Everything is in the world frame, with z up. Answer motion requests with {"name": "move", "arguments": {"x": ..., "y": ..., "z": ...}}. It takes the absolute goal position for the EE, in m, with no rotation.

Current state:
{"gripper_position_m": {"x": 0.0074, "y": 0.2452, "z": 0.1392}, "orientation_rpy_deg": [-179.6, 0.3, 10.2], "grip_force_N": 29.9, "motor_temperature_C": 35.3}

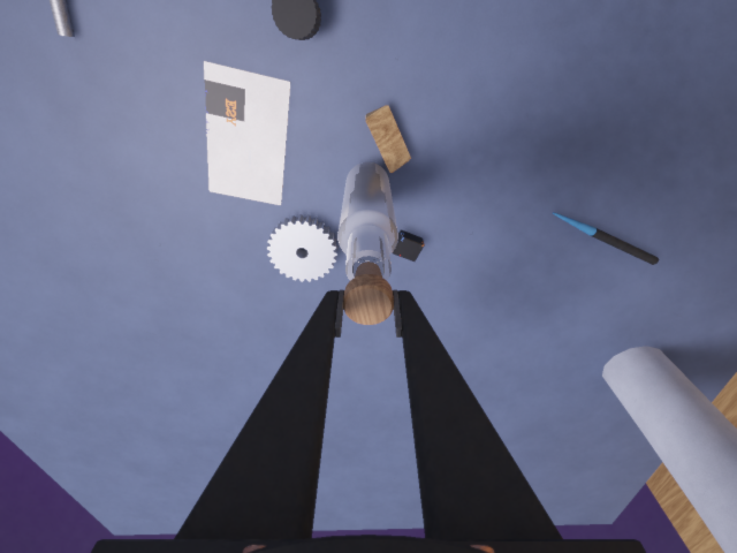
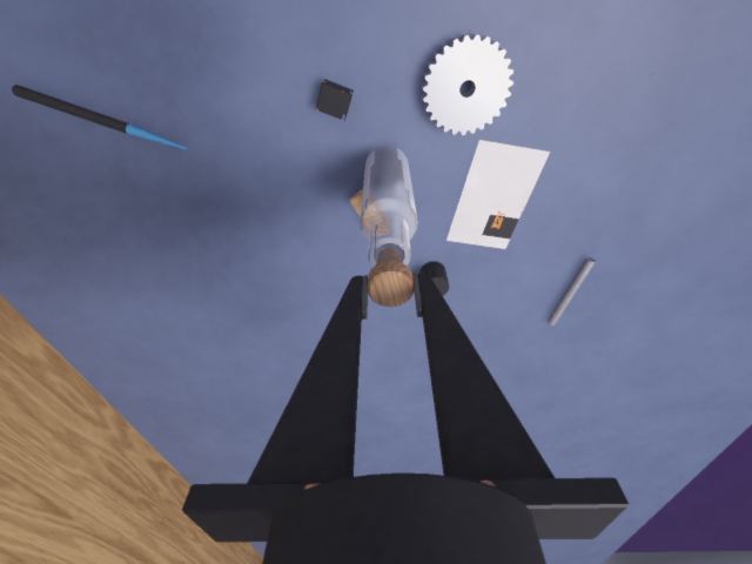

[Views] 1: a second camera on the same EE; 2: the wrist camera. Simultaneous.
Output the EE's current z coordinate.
0.1392 m
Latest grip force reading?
29.9 N
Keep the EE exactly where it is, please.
{"name": "move", "arguments": {"x": 0.0074, "y": 0.2452, "z": 0.1392}}
